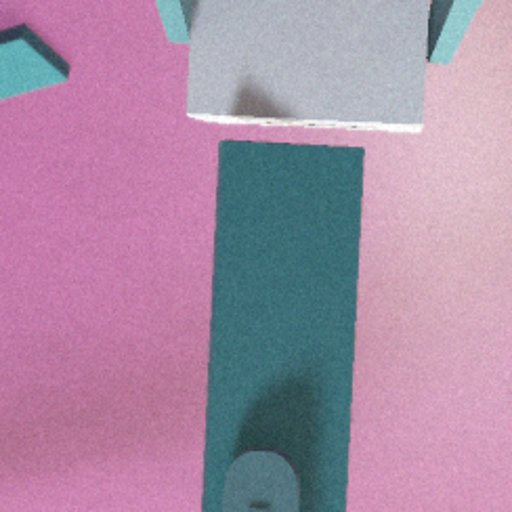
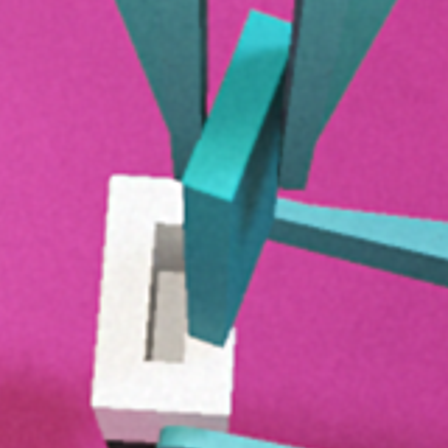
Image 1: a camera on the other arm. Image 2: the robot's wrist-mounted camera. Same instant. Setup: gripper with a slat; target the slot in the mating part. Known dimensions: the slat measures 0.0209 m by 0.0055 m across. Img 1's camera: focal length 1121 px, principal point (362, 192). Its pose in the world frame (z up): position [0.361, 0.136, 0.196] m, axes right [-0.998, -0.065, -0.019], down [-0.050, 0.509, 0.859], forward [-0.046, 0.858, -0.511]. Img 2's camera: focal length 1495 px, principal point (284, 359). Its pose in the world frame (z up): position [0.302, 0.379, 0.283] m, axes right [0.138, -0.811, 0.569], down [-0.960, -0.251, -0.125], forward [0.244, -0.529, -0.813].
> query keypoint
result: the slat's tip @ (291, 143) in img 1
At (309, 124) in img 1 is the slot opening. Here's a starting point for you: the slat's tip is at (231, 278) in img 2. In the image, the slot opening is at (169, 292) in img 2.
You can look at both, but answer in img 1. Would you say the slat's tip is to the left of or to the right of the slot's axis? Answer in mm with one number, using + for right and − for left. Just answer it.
-2.6
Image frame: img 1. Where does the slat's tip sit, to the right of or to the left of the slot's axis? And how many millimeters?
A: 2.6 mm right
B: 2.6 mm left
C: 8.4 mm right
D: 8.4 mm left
B
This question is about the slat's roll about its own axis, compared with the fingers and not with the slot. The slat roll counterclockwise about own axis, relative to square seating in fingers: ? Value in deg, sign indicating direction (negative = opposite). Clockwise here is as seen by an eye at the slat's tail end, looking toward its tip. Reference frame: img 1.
-17
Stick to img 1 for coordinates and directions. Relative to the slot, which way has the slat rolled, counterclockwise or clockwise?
Clockwise
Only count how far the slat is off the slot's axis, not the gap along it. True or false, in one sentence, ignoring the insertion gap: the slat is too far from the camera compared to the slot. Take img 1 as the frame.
False, it is not too far from the camera.
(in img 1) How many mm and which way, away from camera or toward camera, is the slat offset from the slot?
8.7 mm toward the camera.
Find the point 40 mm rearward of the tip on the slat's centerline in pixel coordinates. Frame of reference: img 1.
(278, 413)
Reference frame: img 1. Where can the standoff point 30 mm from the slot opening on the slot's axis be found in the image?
(300, 317)
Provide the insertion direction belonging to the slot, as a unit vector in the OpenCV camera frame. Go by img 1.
[0.05, -1.00, -0.02]
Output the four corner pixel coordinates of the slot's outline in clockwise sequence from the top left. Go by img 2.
(153, 221), (194, 223), (184, 364), (143, 361)
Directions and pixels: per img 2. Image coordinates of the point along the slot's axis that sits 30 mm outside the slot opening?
(163, 224)
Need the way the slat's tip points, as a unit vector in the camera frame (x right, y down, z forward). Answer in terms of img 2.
[-0.05, 0.24, 0.97]
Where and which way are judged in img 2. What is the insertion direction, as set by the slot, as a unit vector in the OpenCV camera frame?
[-0.05, 0.24, 0.97]
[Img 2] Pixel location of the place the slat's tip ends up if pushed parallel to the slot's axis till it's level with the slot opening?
(231, 284)
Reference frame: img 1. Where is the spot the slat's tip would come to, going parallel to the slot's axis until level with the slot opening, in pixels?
(293, 121)
